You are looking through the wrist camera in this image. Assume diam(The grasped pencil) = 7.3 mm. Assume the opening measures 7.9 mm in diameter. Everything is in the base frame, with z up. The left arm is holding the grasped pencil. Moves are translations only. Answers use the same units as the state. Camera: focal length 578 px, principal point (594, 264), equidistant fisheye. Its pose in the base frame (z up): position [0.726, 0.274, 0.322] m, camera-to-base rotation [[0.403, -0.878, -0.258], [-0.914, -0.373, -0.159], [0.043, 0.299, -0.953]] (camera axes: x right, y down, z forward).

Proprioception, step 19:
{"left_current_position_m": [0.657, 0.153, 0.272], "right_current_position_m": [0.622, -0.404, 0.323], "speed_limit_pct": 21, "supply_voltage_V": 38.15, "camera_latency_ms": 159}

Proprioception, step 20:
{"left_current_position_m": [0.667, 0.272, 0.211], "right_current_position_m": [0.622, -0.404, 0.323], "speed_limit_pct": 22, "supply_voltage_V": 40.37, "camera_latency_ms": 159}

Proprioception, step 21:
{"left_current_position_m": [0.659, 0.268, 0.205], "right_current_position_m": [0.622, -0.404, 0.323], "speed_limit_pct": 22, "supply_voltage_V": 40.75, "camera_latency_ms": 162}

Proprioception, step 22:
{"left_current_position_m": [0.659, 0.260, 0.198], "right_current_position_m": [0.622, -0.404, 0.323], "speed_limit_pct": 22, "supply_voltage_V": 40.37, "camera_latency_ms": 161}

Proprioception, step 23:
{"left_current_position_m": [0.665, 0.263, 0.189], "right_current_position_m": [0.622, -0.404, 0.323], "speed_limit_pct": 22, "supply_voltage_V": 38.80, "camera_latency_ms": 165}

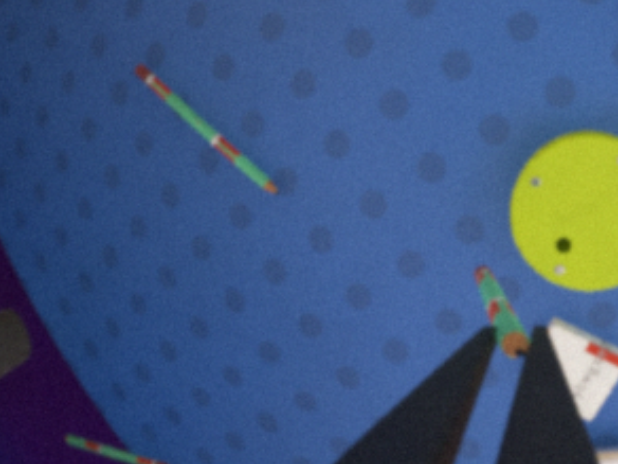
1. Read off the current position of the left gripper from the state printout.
[0.665, 0.263, 0.189]

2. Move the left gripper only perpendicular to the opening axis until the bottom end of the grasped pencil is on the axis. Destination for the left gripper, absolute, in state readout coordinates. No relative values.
[0.683, 0.233, 0.189]

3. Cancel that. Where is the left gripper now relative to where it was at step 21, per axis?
[0.006, -0.005, -0.016]

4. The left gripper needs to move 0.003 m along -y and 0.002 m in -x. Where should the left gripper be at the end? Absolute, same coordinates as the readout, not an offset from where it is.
[0.663, 0.260, 0.189]
